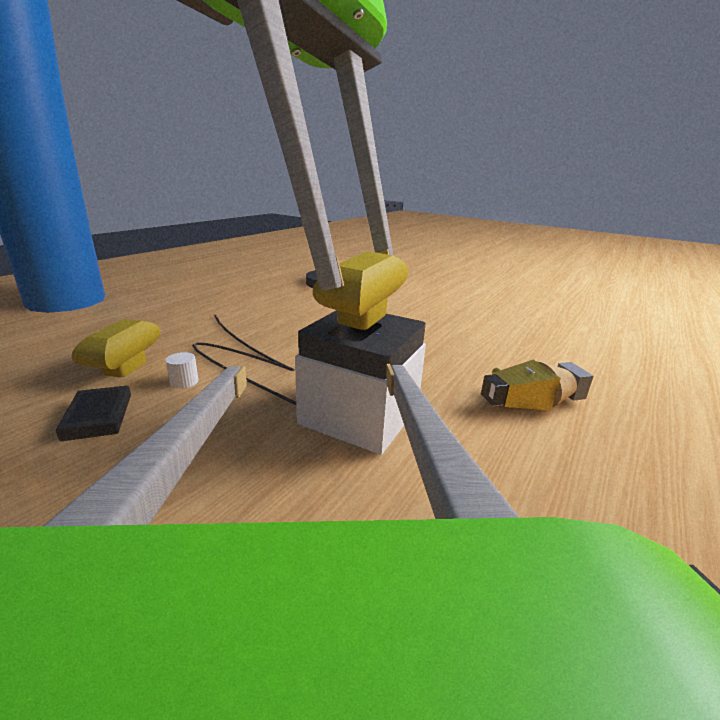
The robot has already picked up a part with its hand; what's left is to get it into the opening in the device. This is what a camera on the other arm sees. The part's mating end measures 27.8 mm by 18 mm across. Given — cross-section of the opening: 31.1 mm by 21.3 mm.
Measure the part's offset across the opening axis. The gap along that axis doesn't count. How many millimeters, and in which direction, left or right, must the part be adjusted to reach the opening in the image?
3 mm, left

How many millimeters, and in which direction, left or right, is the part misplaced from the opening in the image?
3 mm, right

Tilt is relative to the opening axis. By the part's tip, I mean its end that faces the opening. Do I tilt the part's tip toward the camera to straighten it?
Yes.

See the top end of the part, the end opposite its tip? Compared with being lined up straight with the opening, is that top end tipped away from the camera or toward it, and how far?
Toward the camera, 2 degrees.

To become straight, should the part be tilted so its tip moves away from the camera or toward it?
It should be tilted so its tip moves toward the camera.
